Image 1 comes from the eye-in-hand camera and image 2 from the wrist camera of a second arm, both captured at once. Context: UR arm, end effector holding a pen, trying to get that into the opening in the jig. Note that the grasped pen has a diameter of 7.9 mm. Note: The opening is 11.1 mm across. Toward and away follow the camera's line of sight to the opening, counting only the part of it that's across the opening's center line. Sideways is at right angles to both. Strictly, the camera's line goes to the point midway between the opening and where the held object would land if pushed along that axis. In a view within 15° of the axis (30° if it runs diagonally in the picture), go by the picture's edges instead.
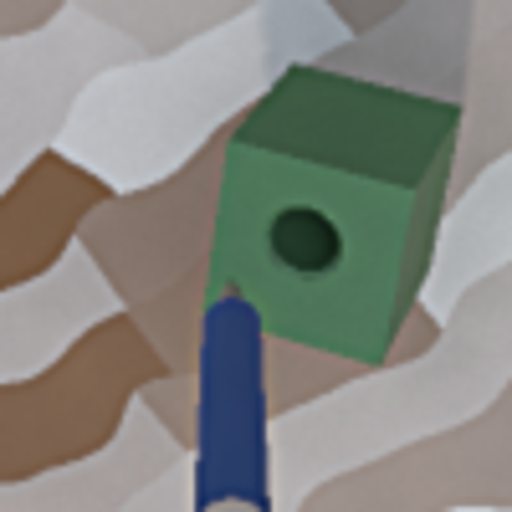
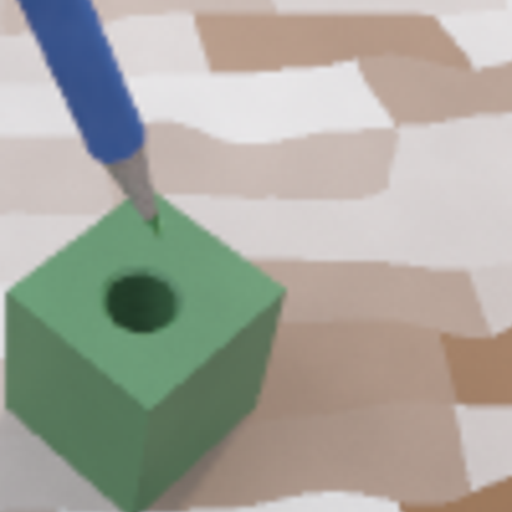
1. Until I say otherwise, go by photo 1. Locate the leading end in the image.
(231, 280)
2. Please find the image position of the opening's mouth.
(302, 242)
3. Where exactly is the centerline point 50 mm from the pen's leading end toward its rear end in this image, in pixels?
(232, 418)
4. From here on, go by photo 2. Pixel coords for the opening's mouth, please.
(141, 299)
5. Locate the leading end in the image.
(159, 235)
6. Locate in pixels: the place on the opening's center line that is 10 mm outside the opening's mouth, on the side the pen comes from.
(146, 258)
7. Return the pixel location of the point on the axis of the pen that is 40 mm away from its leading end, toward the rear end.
(61, 16)
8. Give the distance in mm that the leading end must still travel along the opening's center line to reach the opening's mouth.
22.2 mm
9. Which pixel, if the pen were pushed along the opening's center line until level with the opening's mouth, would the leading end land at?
(146, 329)
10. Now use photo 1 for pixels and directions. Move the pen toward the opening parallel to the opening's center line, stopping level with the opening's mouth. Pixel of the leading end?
(279, 214)
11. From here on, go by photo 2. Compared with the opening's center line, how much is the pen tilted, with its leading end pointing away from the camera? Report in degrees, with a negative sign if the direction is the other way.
0
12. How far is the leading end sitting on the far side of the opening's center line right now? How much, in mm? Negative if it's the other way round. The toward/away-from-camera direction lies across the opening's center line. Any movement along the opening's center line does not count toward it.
-5.4
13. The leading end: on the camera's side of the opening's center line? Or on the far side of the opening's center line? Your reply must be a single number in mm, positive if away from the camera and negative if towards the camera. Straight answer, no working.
-5.4
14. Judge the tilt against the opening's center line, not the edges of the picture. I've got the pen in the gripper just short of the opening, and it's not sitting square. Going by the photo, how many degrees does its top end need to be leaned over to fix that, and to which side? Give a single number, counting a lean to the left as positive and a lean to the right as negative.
-21°
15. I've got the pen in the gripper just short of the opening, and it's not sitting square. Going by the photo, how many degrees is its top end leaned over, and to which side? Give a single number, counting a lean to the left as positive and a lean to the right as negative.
21°
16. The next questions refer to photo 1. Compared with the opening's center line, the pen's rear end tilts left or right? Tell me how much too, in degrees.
Right, 11 degrees
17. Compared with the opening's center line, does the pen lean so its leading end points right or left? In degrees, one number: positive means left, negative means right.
+11
